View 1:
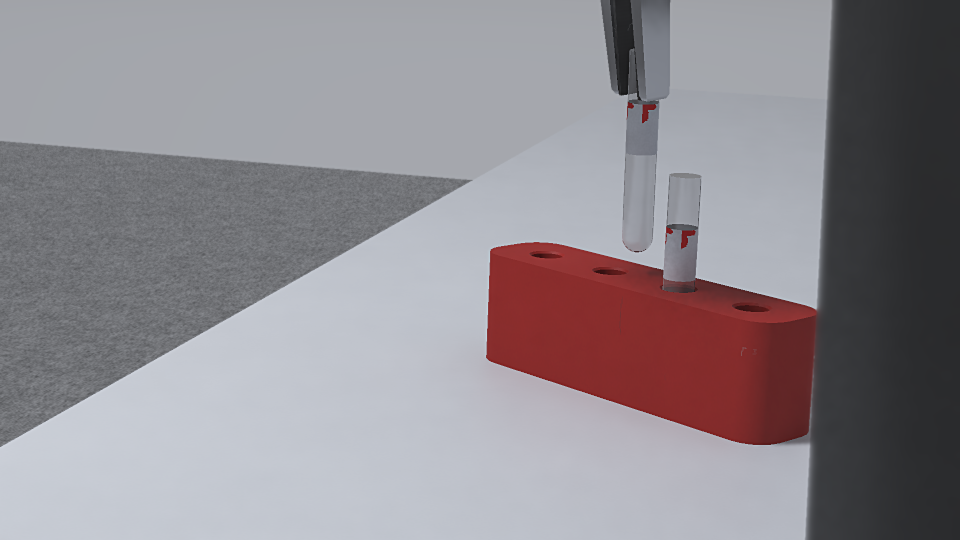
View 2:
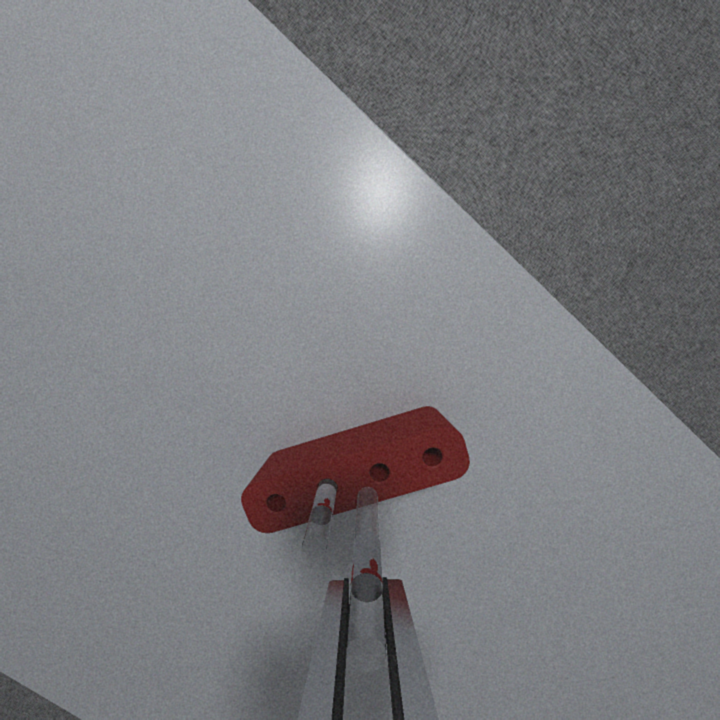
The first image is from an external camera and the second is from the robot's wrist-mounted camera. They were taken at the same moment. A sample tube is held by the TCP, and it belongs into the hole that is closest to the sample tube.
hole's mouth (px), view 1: (610, 270)
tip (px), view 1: (636, 251)
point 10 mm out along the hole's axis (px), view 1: (612, 242)
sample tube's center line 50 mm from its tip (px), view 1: (643, 106)
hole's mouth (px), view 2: (379, 473)
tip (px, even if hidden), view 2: (367, 491)
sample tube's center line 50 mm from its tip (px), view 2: (366, 583)
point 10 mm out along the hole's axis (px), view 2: (381, 484)
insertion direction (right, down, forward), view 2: [-0.01, -0.14, 0.99]
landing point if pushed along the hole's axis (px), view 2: (367, 483)
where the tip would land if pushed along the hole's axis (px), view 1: (635, 274)

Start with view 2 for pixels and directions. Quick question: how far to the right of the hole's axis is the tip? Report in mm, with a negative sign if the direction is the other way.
-7.4

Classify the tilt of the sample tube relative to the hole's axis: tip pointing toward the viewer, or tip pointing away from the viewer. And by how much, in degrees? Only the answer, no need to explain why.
away, 2 deg

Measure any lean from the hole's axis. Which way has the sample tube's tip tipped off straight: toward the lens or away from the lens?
Away from the lens, by 2°.

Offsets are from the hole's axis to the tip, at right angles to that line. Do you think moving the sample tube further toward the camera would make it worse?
No

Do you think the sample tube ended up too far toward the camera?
No

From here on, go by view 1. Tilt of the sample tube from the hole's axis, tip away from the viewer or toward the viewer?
away

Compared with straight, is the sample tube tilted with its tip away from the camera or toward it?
It's tilted with its tip away from the camera.
